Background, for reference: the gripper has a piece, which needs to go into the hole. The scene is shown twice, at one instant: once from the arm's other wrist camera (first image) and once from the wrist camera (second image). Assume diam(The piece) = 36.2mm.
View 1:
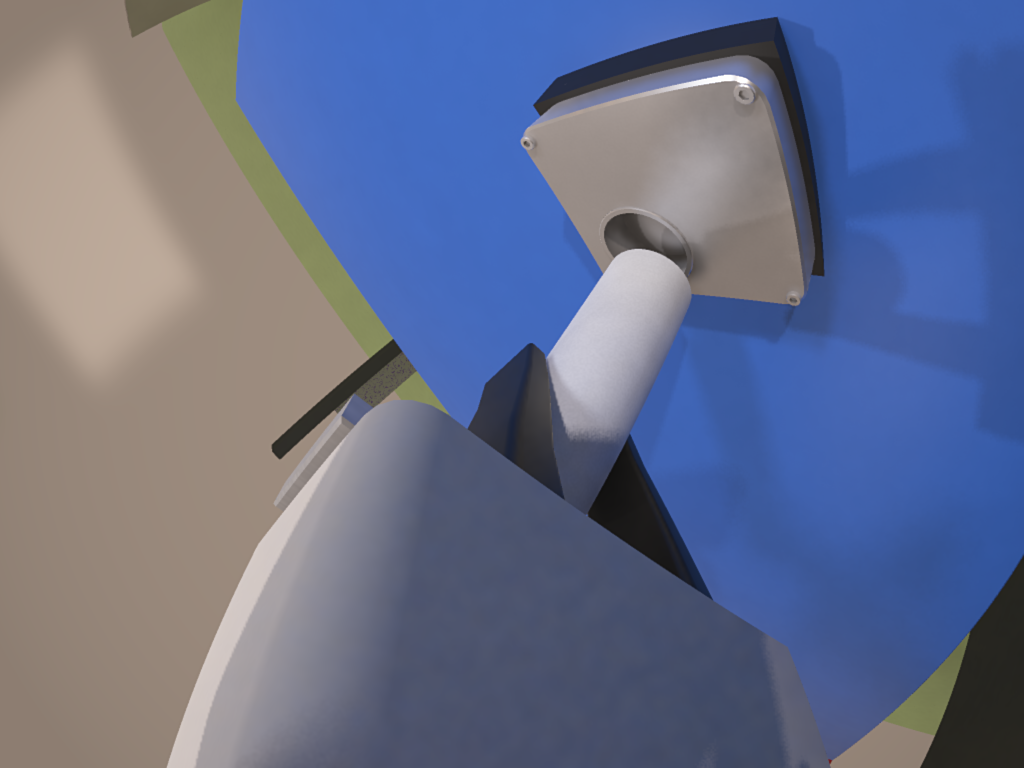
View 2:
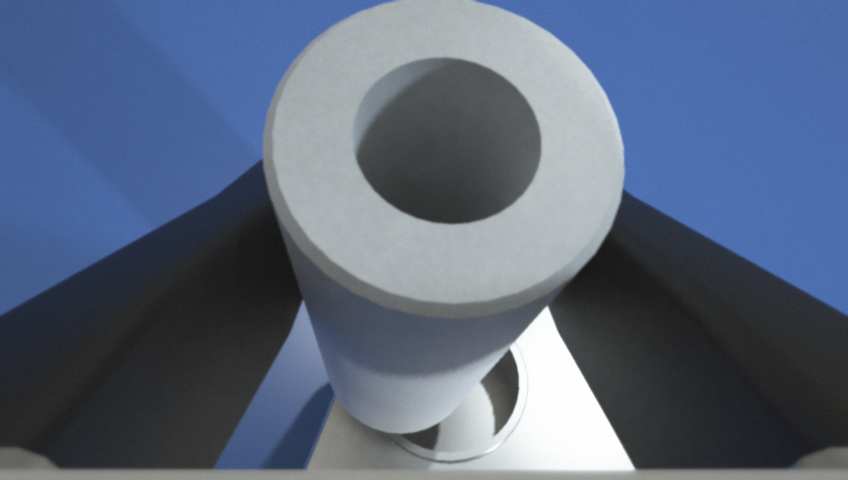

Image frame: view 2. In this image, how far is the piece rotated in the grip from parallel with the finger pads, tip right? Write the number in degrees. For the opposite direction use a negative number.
-4

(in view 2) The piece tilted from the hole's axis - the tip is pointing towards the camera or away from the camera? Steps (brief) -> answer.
Tip at (400, 356)
50 mm back along its center line: (413, 299)
If it were straight, that would be at (392, 260)
The difference has a component of 37.1 px towards the camera
At about 5.02 px/mm, that's 37.1 / 5.02 = 7.4 mm
Its rear end leans asin(7.4 / 50) = 9° that way, so its tip points away from the camera
=> away

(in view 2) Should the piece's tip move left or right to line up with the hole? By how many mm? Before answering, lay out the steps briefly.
Tip at (400, 356), hole at (447, 378)
Gap along the axis ≈ 9.3 mm
Pushed straight in, it lands at (401, 369)
Its miss has a component of 45.7 px left
Scale that way ≈ 3.9 px/mm
Offset = 45.7 / 3.9 = 11.7 mm
=> 11.7 mm right

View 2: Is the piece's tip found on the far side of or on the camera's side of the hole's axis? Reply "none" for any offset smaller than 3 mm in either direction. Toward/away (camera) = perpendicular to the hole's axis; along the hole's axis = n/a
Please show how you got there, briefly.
View 2: tip at (400, 356), hole at (447, 378)
View 1: tip at (649, 286), hole at (644, 249)
Let g be the gap along the axis, d the offset away from view 2's camera, and s the offset to the right in view 2
s ≈ -11.7 mm
In view 2 it looks 4.0 mm out along the axis: 0.32 g + 0.94 d + 0.1 s = 4.0
In view 1 it looks 11.9 mm out along the axis: 0.76 g + 0.58 d - 0.3 s = 11.9
Solving: g = 9.2 mm, d = 2.4 mm
=> none

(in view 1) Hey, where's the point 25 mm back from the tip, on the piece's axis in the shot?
(626, 327)

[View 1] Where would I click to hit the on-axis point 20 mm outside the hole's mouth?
(624, 283)

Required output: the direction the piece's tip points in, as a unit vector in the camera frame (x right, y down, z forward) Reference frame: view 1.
[0.53, -0.74, 0.42]

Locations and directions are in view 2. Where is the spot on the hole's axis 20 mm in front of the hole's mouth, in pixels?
(450, 350)

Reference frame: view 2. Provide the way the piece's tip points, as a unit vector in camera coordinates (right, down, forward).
[-0.08, 0.36, 0.93]

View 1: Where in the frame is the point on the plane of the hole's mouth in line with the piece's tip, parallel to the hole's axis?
(657, 271)
